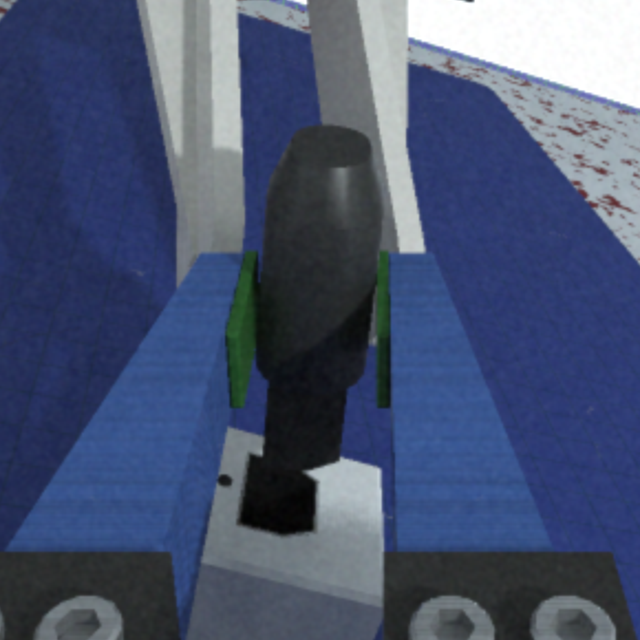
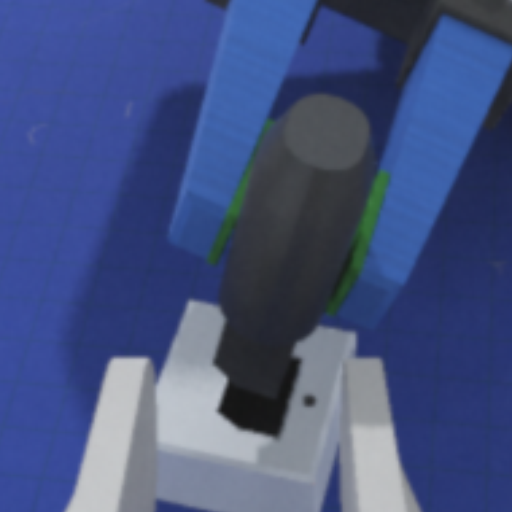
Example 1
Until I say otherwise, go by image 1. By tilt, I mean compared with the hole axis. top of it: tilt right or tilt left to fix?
right

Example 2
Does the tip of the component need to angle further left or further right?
Further left

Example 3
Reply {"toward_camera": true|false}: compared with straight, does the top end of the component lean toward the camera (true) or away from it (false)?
{"toward_camera": true}

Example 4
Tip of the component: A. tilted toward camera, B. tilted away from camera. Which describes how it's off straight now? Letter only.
B
